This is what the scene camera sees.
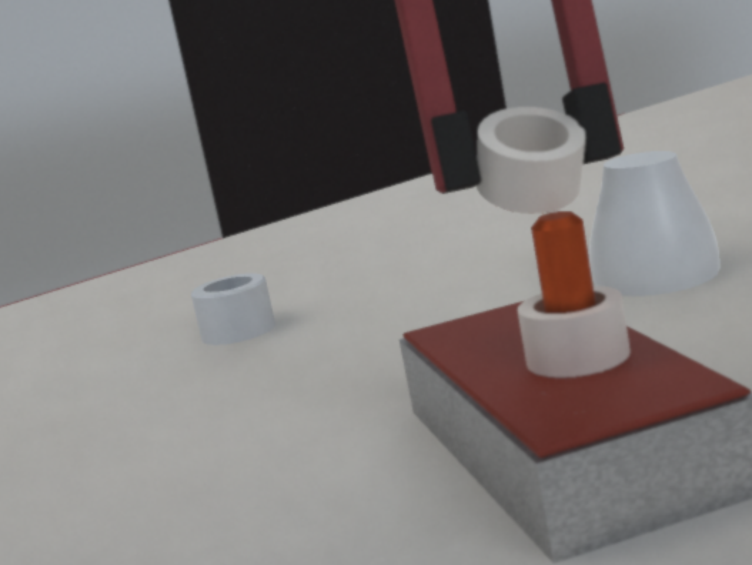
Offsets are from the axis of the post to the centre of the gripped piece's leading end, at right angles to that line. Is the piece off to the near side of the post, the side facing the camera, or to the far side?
far
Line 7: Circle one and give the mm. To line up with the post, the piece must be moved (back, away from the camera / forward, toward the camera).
Forward, toward the camera, 7.4 mm
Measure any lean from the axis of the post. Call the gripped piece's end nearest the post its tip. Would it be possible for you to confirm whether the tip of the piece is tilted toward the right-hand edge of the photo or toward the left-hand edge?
It is tilted toward the left-hand edge.
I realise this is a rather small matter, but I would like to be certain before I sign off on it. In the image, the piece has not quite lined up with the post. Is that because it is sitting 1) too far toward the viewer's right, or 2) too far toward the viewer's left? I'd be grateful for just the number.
2
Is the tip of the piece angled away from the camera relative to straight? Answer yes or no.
yes
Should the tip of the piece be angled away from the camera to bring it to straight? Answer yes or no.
no
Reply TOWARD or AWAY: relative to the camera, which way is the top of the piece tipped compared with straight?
TOWARD
